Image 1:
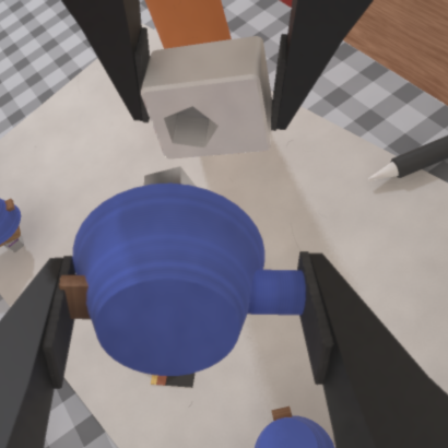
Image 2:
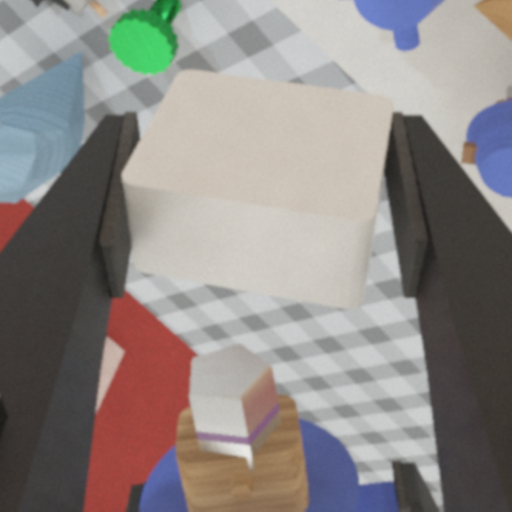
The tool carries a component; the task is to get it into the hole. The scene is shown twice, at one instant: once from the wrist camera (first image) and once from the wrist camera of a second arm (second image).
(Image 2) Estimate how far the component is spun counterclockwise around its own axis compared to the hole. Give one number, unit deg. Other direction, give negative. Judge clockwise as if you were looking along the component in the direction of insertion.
-15

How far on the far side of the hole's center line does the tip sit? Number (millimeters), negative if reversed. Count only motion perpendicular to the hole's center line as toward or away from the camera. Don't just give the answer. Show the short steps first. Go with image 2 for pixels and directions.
Image 2: tip at x=226, y=370, hole at x=232, y=213
Image 1: tip at x=170, y=190, hole at x=190, y=128
Let g be the gap along the axis, d the offset away from image 2's camera, and s the offset to the right in image 2
s ≈ -1.6 mm
In image 2 it looks 27.6 mm out along the axis: 0.72 g - 0.69 d - 0.01 s = 27.6
In image 1 it looks 16.3 mm out along the axis: 0.68 g + 0.73 d - 0.07 s = 16.3
Solving: g = 31.5 mm, d = -7.1 mm
Answer: -7.1

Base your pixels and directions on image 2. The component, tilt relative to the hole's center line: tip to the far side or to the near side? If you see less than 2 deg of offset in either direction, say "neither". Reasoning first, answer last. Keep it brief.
Tip at x=226, y=370
30 mm back along its center line: x=249, y=494
If it were straight, that would be at x=229, y=460
The difference has a component of 38.9 px to the near side
At about 4.83 px/mm, that's 38.9 / 4.83 = 8.1 mm
Its back end leans asin(8.1 / 30) = 16° that way, so its tip points to the far side
Answer: Far side
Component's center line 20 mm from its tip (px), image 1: x=169, y=238
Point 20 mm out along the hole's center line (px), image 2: x=233, y=296
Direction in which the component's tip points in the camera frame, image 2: [-0.13, -0.91, -0.39]
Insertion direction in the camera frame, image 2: [0.01, -0.78, -0.63]
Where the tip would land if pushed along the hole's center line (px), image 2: x=223, y=246
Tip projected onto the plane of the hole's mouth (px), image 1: x=185, y=109
